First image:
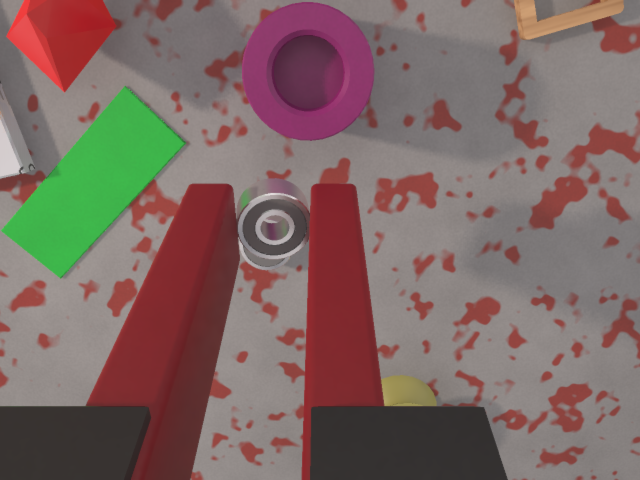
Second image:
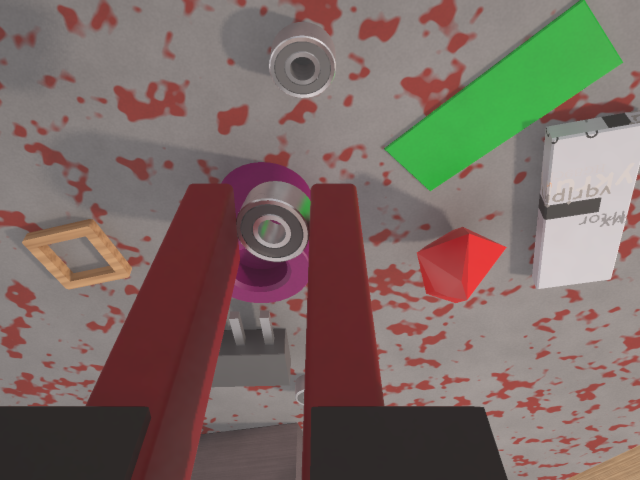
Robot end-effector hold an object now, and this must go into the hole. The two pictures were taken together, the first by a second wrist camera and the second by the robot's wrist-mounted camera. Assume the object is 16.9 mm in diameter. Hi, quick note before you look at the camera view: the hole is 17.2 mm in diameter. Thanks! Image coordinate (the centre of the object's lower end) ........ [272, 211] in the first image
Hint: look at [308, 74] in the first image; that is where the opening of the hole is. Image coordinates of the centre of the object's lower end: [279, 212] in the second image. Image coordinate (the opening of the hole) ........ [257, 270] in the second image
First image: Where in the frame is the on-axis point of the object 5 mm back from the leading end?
[274, 221]
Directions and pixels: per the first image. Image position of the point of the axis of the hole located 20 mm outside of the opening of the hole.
[305, 78]
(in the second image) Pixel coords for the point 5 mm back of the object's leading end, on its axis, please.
[274, 224]
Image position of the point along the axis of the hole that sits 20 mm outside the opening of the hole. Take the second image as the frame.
[251, 327]
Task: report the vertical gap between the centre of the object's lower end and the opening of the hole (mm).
9.1
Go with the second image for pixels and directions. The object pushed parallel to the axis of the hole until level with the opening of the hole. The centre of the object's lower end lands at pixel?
[281, 188]
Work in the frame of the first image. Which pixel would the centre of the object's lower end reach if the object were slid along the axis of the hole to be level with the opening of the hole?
[275, 201]
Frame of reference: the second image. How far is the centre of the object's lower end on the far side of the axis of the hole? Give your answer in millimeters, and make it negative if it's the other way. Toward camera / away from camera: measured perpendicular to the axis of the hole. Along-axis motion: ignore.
-31.4
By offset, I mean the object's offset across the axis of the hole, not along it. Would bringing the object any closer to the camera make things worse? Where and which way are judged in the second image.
Yes
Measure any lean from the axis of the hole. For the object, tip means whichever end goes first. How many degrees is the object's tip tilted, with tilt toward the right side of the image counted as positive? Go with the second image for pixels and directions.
9°
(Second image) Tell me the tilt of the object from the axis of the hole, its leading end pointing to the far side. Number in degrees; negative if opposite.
10
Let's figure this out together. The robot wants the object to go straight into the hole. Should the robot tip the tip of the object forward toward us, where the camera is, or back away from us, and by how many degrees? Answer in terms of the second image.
Forward toward us, 10 degrees.
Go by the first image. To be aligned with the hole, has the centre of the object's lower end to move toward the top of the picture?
Yes
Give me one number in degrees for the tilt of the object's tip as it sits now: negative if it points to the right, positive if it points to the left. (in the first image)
+8°
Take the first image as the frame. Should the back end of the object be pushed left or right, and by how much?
Left, 8°
